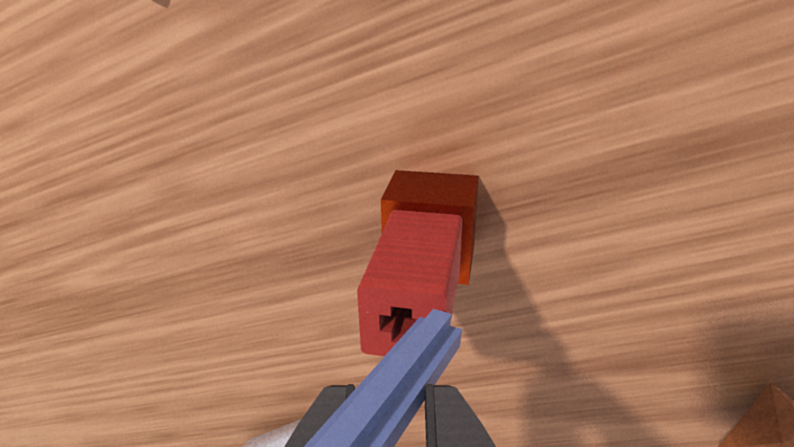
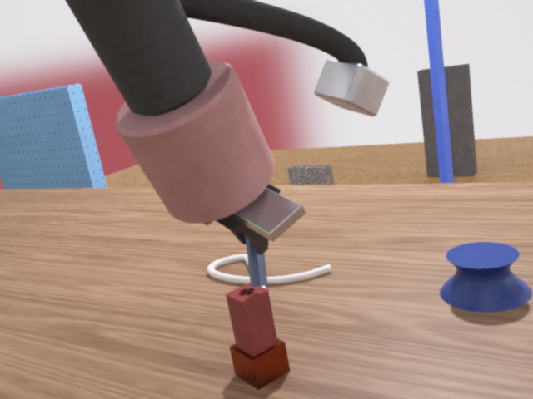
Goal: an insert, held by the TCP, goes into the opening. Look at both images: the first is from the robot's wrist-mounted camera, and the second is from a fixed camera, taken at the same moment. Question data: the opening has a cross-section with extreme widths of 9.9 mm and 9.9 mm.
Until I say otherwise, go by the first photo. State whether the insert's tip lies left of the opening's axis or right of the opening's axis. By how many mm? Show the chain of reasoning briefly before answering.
Tip at (439, 331), opening at (401, 325)
Gap along the axis ≈ 4.8 mm
Pushed straight in, it lands at (442, 316)
Its miss has a component of 37.9 px right
Scale that way ≈ 4.67 px/mm
Offset = 37.9 / 4.67 = 8.1 mm
Final answer: 8.1 mm right
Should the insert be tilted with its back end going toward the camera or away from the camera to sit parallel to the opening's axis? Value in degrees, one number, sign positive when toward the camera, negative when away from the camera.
-10
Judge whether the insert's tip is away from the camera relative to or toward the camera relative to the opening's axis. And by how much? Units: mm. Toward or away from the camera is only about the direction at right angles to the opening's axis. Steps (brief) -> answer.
The first photo: tip at (439, 331), opening at (401, 325)
The second photo: tip at (259, 285), opening at (246, 292)
Let g be the gap along the axis, d the offset away from the first photo's camera, and s the offset to the right in the first photo
s ≈ 8.1 mm
In the first photo it looks -1.1 mm out along the axis: 0.66 g + 0.75 d - 0.04 s = -1.1
In the second photo it looks 2.1 mm out along the axis: 0.91 g - 0.14 d - 0.38 s = 2.1
Solving: g = 4.9 mm, d = -5.3 mm
Final answer: 5.3 mm toward
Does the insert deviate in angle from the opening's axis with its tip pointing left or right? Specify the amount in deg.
14 degrees right
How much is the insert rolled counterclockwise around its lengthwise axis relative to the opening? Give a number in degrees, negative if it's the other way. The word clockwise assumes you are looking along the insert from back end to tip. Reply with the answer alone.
-3
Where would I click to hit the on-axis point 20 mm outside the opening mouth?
(381, 393)
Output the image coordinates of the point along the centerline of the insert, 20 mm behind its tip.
(401, 380)
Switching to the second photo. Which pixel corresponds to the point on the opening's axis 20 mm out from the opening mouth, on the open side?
(240, 260)
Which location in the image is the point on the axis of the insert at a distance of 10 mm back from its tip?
(257, 268)
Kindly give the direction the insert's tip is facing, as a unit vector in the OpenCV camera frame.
[0.11, 0.99, -0.04]
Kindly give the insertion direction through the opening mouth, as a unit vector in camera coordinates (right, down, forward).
[0.17, 0.95, 0.26]
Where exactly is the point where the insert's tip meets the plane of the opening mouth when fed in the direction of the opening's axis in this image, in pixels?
(260, 293)
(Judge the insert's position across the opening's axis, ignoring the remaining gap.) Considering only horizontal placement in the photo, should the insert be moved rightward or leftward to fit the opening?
It should be moved leftward.
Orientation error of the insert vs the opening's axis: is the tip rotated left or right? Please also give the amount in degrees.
4 degrees left
